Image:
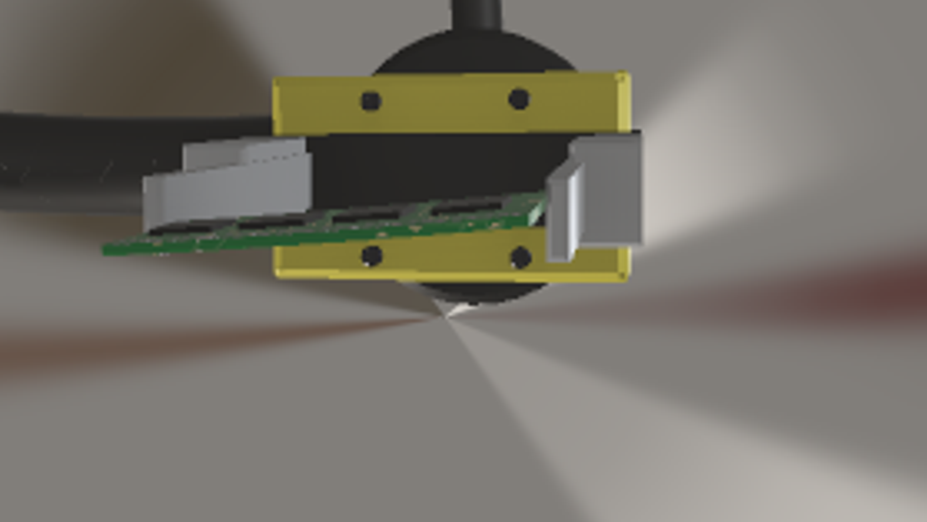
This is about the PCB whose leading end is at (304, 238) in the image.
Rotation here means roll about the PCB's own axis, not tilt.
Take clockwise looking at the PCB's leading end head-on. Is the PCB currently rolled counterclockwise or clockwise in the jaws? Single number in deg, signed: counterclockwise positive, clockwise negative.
5.2
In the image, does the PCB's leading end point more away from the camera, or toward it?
Toward
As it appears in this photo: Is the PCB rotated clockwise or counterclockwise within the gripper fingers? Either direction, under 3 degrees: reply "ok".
Counterclockwise
